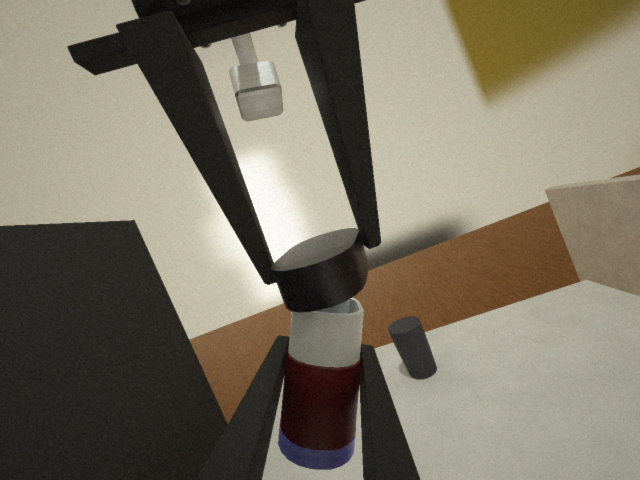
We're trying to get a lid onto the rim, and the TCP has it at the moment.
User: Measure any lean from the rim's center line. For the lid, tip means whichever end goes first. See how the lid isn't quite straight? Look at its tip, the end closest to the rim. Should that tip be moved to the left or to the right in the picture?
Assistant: Left

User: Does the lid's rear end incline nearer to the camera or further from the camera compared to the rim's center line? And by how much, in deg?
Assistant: 14.8° nearer

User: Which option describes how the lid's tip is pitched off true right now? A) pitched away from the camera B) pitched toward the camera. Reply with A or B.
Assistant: A

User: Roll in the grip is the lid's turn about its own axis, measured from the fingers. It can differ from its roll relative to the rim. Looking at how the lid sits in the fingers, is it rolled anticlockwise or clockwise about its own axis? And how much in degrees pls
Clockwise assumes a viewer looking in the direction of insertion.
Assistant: 23.4° clockwise

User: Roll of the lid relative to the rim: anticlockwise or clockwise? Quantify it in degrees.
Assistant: 13.7° clockwise

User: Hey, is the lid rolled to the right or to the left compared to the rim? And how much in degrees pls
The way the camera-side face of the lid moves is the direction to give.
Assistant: 13.7° left

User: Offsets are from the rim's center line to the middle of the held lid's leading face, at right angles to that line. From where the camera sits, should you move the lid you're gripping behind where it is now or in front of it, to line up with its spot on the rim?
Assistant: Behind

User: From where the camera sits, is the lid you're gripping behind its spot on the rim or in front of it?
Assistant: In front

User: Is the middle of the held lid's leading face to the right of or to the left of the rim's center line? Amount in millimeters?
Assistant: 0.2 mm left

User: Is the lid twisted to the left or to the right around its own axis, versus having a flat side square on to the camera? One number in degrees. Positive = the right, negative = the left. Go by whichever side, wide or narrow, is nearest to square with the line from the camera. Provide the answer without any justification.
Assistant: -19.6
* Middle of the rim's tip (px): (328, 302)
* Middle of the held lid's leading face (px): (329, 282)
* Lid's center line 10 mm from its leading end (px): (322, 262)
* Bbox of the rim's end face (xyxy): [292, 293, 363, 315]
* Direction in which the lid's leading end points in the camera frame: [0.31, 0.93, 0.20]
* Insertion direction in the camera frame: [-0.09, 1.00, -0.02]
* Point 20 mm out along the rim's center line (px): (331, 261)
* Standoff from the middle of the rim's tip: 10.8 mm
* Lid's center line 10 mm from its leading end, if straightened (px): (331, 260)
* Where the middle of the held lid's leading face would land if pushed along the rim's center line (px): (327, 305)
